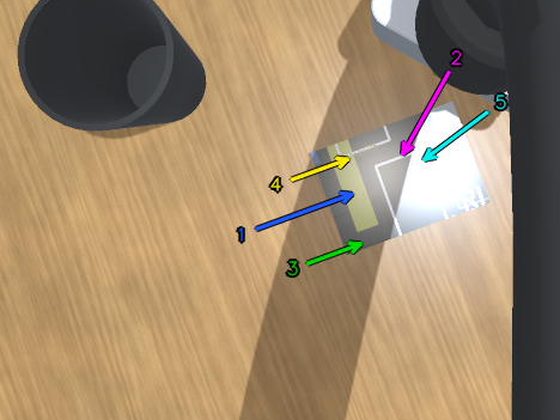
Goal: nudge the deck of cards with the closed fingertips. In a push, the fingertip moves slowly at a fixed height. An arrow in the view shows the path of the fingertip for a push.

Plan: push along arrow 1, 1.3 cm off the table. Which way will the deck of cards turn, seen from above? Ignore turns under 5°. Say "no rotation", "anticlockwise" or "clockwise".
no rotation
